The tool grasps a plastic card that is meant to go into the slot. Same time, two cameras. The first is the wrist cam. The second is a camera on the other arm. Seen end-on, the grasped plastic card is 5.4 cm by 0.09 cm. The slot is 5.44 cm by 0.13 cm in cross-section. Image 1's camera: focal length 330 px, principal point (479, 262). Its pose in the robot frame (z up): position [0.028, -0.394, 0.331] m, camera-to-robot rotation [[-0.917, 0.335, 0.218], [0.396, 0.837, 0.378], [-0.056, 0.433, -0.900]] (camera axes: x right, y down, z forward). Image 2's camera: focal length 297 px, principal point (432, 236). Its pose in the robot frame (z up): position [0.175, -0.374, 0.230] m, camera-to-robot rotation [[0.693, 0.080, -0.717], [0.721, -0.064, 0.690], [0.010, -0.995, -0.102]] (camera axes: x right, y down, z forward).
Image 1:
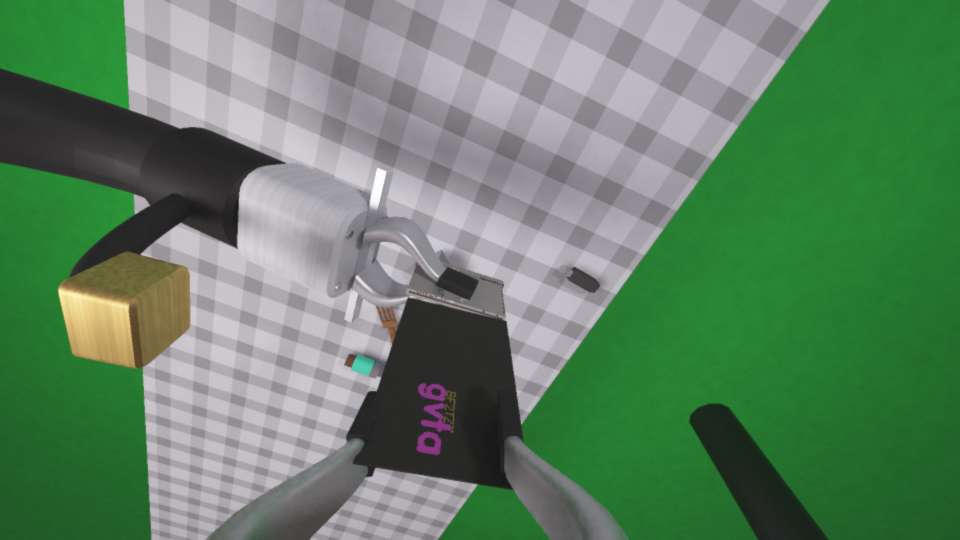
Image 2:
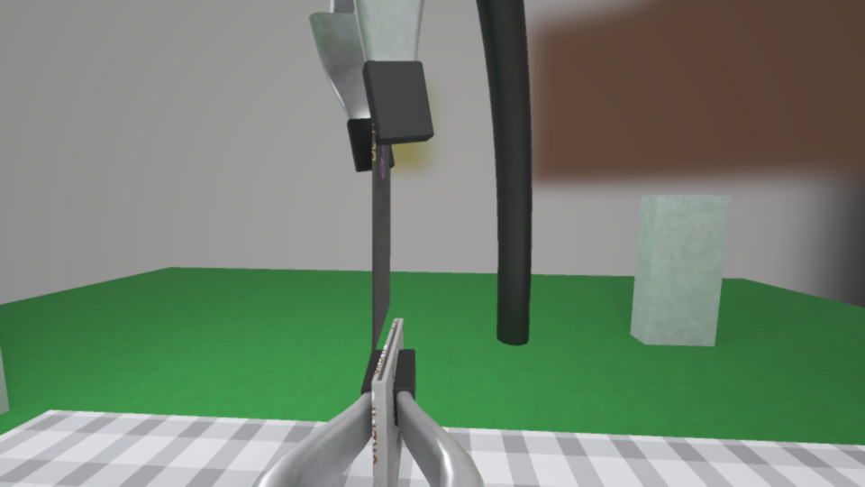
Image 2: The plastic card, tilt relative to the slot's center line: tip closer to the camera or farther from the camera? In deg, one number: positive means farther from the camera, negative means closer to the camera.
-1
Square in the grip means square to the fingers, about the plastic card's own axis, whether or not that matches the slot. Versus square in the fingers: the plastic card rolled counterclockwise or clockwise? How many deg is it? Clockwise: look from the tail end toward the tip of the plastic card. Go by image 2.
Clockwise, 18°
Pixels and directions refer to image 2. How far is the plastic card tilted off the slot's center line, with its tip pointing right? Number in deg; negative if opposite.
-1
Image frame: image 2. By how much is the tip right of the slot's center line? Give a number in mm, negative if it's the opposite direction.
-2.8
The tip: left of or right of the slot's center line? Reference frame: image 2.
Left
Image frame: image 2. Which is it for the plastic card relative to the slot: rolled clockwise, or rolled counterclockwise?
Counterclockwise
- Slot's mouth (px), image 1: (456, 305)
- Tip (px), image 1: (458, 309)
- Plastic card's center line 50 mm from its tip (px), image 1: (452, 383)
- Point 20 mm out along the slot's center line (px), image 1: (454, 328)
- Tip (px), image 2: (383, 322)
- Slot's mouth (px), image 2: (391, 342)
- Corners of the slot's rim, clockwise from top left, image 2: (396, 320), (399, 320), (382, 378), (377, 379)
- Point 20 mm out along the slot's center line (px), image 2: (390, 289)
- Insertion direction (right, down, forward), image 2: [0.01, 1.00, 0.04]
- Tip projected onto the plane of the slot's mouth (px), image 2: (383, 342)
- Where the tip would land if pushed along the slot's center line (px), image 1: (458, 301)
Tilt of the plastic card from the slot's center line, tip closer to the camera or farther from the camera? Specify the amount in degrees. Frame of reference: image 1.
Closer, 1°
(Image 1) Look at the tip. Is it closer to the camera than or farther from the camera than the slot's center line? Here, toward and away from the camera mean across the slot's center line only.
Closer
